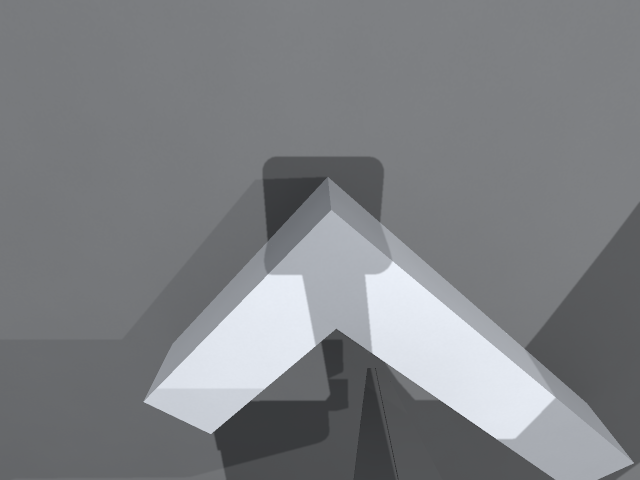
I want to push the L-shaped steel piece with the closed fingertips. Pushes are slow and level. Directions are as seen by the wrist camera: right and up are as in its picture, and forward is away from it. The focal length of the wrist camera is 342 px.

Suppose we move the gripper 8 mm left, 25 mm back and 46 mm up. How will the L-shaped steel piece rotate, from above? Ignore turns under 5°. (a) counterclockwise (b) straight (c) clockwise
c

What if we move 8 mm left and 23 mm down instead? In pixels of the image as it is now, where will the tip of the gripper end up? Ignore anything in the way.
(349, 450)

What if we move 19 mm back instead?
(382, 408)
